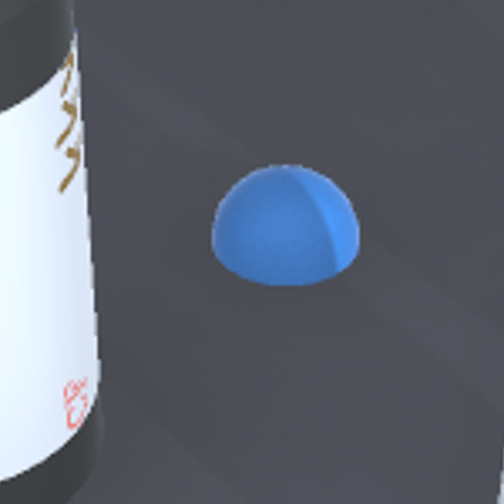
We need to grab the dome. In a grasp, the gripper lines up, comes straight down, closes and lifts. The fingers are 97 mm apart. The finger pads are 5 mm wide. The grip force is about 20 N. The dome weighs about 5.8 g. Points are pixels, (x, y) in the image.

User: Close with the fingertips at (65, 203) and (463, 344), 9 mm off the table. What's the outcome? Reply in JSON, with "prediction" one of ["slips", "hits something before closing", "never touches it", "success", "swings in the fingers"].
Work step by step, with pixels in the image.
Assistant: Way in: clear.
Between the pads: nothing. They close 6 mm to the side of it.
Answer: {"prediction": "never touches it"}
